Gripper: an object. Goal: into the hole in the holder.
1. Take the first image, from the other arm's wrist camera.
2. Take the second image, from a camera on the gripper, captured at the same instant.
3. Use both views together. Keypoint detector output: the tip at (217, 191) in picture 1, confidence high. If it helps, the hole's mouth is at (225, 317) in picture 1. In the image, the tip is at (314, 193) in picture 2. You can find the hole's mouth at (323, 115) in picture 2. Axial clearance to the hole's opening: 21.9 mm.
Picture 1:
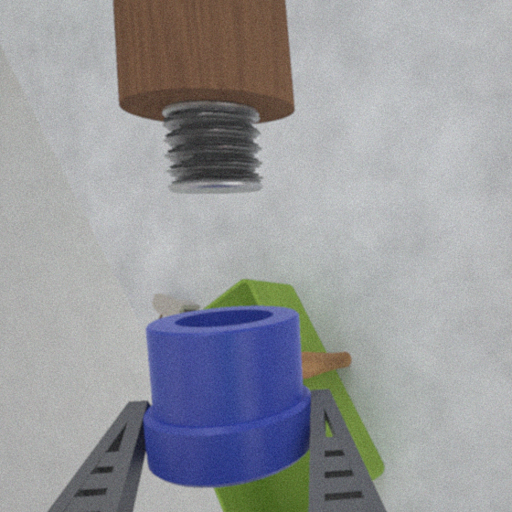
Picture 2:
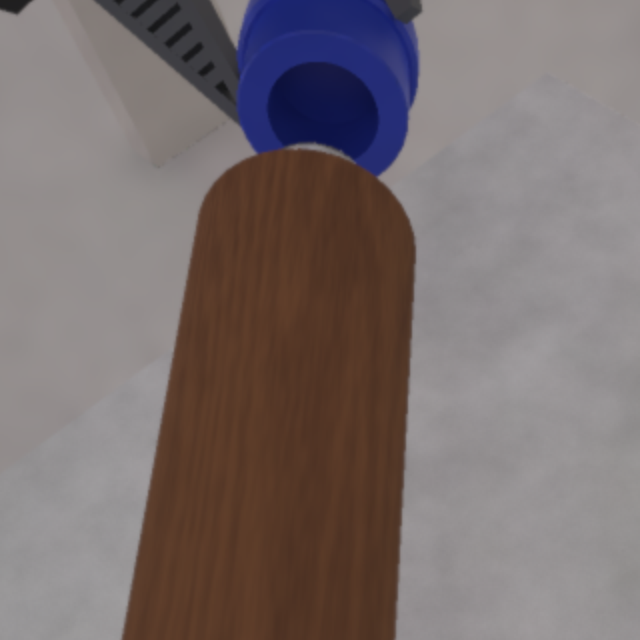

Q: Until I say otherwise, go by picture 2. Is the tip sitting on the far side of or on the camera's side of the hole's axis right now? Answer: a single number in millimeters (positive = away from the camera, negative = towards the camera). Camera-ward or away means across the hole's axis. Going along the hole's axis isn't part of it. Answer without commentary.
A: 0.2
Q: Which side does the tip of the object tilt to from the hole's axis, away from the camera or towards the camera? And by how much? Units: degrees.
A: 0°
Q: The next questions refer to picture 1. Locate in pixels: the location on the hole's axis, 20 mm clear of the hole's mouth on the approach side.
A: (217, 202)
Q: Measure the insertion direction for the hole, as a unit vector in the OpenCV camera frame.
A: [0.04, 0.99, 0.10]
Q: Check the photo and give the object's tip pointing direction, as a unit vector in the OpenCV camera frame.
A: [0.04, 0.99, 0.10]
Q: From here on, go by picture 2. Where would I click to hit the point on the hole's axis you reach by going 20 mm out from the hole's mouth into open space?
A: (315, 184)
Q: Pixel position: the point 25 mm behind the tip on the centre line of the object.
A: (302, 300)
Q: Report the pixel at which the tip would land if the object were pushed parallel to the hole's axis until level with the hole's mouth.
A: (323, 116)
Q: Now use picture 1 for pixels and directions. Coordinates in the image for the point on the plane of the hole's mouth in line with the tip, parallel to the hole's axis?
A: (226, 317)
